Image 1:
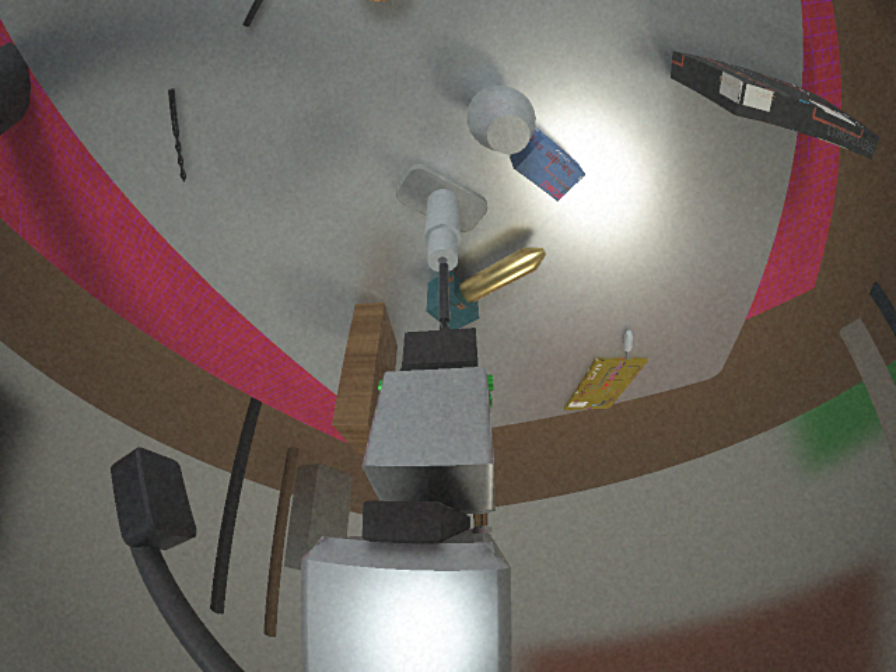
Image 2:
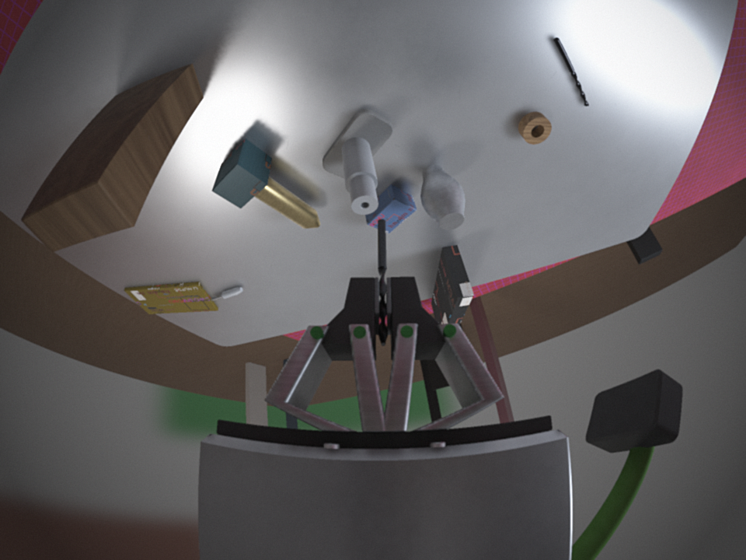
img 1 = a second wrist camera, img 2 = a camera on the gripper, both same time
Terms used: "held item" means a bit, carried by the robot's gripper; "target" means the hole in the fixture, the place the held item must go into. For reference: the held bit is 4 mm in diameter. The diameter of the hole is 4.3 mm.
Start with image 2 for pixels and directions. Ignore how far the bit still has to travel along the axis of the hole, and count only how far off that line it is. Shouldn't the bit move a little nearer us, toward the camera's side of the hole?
Yes
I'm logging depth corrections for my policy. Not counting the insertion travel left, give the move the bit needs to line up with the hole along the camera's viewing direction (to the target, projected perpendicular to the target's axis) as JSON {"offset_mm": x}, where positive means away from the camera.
{"offset_mm": -1.9}
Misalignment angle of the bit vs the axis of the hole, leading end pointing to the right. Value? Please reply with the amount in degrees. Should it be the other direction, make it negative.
8
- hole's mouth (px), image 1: (442, 260)
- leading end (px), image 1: (443, 264)
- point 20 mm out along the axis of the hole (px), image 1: (442, 292)
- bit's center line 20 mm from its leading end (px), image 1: (444, 303)
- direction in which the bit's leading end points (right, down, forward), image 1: [-0.01, -0.86, 0.50]
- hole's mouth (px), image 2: (364, 205)
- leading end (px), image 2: (381, 220)
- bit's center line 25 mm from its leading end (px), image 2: (382, 263)
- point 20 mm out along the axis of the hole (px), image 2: (369, 235)
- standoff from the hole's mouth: 10.7 mm
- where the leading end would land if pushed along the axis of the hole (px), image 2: (378, 205)
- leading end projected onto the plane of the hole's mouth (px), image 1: (443, 248)
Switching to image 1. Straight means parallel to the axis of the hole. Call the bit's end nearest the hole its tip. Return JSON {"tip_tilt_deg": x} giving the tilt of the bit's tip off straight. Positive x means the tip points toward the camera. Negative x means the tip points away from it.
{"tip_tilt_deg": 8}
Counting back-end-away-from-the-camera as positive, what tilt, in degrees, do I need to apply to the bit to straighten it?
-8 degrees
